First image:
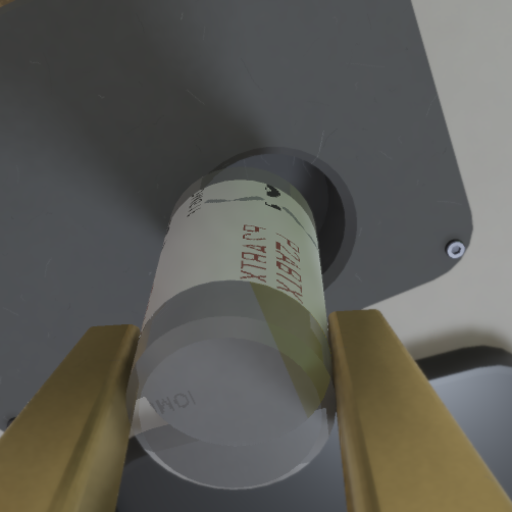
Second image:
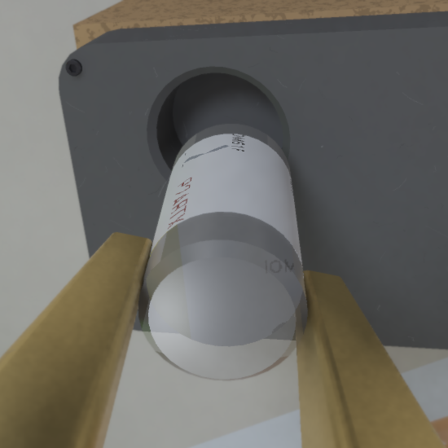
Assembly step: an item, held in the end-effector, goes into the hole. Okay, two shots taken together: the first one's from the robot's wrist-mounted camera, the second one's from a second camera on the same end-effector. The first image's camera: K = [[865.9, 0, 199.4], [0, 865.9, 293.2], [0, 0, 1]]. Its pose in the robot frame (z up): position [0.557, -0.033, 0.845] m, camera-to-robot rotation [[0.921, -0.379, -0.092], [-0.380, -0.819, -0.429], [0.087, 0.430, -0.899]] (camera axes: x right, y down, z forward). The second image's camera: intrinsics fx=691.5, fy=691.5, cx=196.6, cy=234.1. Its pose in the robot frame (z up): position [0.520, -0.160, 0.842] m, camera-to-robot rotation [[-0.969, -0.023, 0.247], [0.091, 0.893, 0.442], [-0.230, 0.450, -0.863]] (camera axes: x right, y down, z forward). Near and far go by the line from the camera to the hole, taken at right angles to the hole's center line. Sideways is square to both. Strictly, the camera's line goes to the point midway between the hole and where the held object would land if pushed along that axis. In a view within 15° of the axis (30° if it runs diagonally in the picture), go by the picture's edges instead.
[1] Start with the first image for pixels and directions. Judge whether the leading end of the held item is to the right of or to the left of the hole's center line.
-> left
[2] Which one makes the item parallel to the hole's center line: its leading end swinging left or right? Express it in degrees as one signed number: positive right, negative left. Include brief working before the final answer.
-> Leading end at [241, 232]
50 mm back along its center line: [232, 375]
If it were straight, that would be at [288, 362]
The difference has a component of 56.6 px left
At about 7.06 px/mm, that's 56.6 / 7.06 = 8.0 mm
Its tail end leans asin(8.0 / 50) = 9° that way, so its leading end points right
Answer: -9
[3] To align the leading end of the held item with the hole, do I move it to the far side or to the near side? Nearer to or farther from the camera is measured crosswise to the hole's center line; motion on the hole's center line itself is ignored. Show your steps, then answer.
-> The first image: leading end at [241, 232], hole at [269, 233]
The second image: leading end at [231, 177], hole at [216, 139]
Let g be the gap along the axis, d the offset away from the first image's camera, and s the offset to the right in the first image
s ≈ -5.0 mm
In the first image it looks -2.2 mm out along the axis: 0.4 g + 0.92 d + 0.03 s = -2.2
In the second image it looks 5.7 mm out along the axis: 0.39 g - 0.77 d + 0.51 s = 5.7
Solving: g = 9.0 mm, d = -6.1 mm
Answer: far side
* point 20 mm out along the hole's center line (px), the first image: [286, 273]
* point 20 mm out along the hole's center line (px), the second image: [198, 169]
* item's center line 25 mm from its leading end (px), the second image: [228, 224]
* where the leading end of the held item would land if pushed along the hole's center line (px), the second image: [238, 163]
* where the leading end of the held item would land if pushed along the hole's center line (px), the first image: [236, 216]
